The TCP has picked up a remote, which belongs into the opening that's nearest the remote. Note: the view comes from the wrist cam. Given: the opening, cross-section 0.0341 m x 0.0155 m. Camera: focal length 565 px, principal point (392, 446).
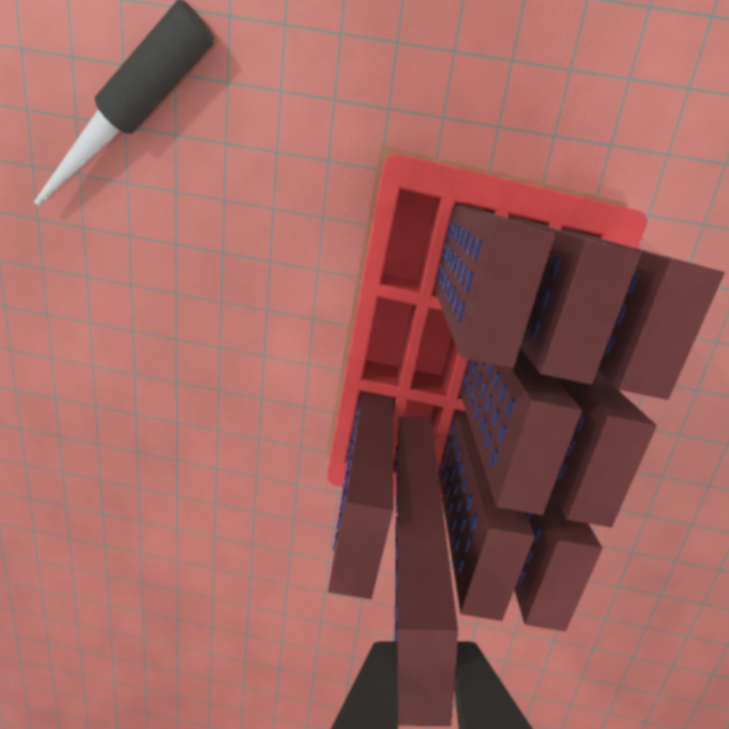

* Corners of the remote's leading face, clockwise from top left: (398, 416), (431, 416), (428, 484), (397, 484)
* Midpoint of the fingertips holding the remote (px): (424, 649)
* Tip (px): (413, 451)

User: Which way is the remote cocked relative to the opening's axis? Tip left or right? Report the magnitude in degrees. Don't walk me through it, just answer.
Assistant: Right, 0.7 deg
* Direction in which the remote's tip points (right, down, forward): [0.01, -0.45, 0.89]

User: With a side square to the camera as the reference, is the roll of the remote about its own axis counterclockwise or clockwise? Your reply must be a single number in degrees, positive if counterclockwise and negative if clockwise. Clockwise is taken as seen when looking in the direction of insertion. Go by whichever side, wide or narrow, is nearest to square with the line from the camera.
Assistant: -3.7
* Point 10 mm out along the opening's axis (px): (417, 450)

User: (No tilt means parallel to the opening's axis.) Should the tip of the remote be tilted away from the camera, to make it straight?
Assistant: Yes
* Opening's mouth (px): (416, 440)
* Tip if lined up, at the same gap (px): (417, 449)

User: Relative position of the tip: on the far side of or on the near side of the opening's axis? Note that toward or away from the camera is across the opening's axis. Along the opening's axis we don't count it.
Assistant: Far side
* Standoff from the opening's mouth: 8.9 mm

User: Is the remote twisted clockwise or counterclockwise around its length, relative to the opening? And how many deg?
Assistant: Counterclockwise, 11.9 deg

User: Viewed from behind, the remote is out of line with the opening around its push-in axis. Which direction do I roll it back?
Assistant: Clockwise
